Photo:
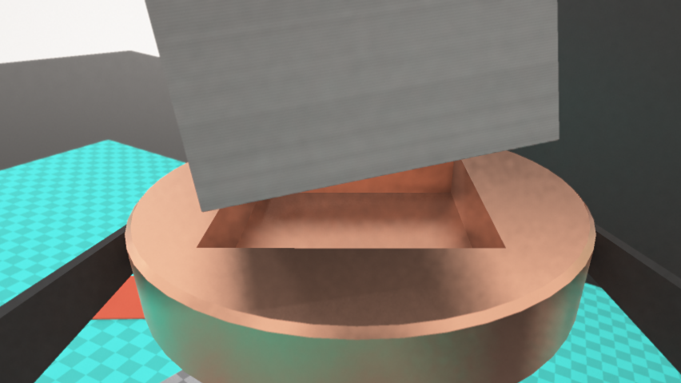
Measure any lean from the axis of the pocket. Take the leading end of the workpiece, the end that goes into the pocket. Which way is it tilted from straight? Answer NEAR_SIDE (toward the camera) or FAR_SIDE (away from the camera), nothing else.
NEAR_SIDE

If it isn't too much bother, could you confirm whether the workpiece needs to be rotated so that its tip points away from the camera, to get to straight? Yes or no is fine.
Yes

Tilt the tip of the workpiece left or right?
Left

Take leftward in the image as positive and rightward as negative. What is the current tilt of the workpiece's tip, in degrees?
-8°

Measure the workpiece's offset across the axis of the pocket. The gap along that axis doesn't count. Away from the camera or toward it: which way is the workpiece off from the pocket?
toward
